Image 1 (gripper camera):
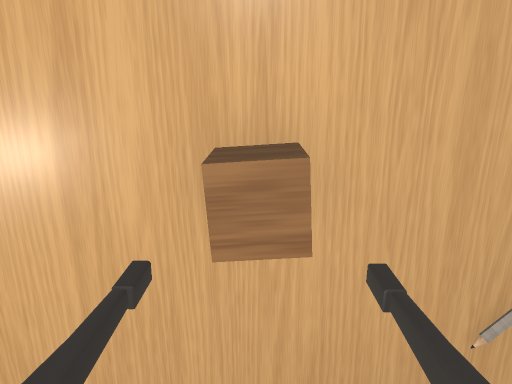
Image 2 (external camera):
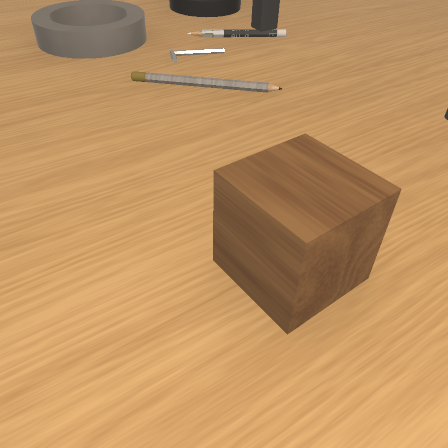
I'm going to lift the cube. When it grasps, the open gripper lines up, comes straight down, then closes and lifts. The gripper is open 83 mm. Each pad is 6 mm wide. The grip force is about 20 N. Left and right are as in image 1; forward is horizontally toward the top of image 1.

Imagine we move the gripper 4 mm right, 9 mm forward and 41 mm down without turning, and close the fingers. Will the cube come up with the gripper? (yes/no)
no

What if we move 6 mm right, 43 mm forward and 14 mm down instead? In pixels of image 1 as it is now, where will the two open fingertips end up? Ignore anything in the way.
(169, 155) and (382, 157)

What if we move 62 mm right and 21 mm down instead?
(304, 247) and (492, 249)

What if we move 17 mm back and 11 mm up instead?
(146, 326) and (371, 329)
